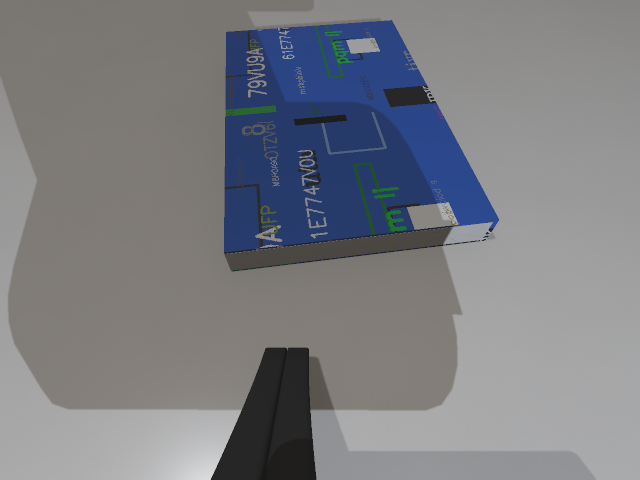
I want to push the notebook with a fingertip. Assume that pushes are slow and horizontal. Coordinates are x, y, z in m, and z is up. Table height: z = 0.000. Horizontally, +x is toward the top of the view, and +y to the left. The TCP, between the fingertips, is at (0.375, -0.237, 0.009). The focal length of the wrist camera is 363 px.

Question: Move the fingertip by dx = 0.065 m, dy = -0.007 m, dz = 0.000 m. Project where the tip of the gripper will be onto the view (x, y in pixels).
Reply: (312, 191)

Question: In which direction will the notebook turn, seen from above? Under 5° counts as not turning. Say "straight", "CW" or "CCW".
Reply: straight

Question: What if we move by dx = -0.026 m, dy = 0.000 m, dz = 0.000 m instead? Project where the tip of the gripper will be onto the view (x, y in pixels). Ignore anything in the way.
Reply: (282, 453)
